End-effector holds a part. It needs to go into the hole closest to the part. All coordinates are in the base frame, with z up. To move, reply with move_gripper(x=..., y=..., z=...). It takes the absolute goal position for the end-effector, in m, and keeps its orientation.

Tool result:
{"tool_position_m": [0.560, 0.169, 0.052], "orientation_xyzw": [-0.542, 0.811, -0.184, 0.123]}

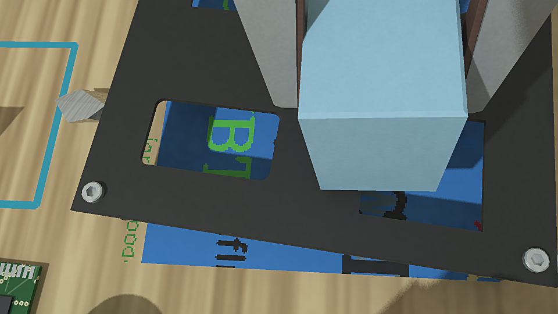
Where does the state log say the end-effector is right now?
[0.560, 0.169, 0.052]

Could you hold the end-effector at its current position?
move_gripper(x=0.560, y=0.169, z=0.052)

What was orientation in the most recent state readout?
[-0.542, 0.811, -0.184, 0.123]
